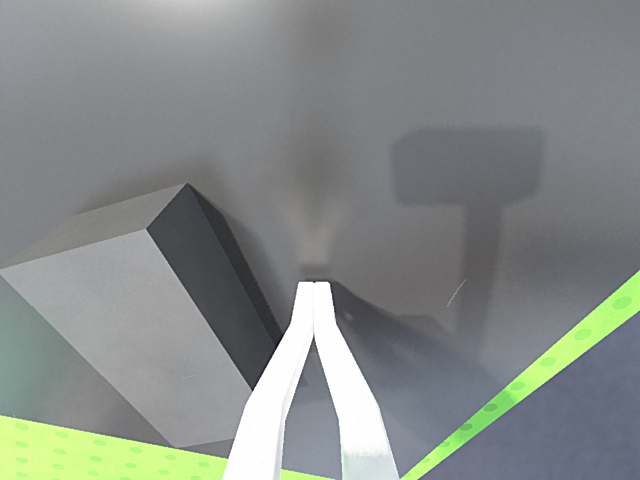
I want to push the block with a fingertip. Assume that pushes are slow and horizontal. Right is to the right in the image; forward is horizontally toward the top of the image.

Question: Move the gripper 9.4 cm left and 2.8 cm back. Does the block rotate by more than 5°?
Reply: Yes.
